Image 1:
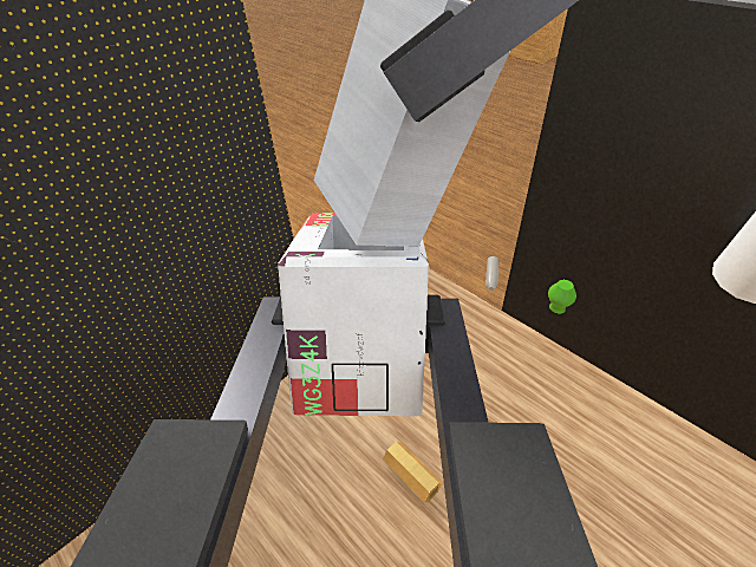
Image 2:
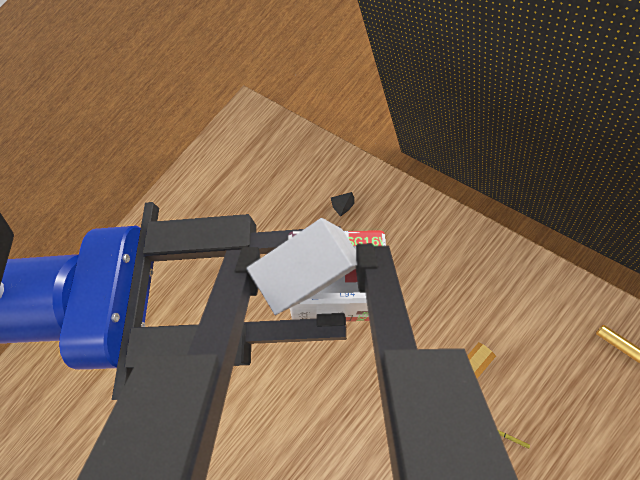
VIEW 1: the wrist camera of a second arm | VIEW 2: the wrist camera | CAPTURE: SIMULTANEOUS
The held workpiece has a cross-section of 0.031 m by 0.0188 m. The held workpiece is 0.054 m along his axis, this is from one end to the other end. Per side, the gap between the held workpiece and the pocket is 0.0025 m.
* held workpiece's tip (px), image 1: [363, 213]
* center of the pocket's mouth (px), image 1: [366, 230]
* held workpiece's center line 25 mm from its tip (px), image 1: [395, 125]
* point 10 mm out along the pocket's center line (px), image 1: [365, 197]
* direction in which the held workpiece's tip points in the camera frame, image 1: [-0.33, 0.76, 0.56]
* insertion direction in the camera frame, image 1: [0.00, 0.92, 0.38]
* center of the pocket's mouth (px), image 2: [340, 269]
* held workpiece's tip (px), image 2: [325, 263]
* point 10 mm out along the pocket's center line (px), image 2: [341, 262]
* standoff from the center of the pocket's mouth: 7.2 mm
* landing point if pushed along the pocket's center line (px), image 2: [324, 268]
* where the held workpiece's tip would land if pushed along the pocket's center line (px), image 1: [364, 238]
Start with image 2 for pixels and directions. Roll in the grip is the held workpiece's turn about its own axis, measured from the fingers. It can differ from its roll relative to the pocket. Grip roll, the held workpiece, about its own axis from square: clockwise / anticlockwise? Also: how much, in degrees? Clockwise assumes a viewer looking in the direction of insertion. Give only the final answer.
31 degrees anticlockwise
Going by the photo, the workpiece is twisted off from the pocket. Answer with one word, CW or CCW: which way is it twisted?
CCW
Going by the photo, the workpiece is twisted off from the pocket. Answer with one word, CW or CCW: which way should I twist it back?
CW
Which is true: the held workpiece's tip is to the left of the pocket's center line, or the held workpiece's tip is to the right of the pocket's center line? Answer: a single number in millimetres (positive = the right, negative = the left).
-7.4
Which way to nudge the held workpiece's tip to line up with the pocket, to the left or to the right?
right
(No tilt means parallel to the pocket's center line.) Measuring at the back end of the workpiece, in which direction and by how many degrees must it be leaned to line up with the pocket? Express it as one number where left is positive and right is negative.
-8°
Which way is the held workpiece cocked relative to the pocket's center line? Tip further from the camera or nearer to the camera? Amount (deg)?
22 degrees further
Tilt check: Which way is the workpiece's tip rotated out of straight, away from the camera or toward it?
The tip is rotated 22° away from the camera.
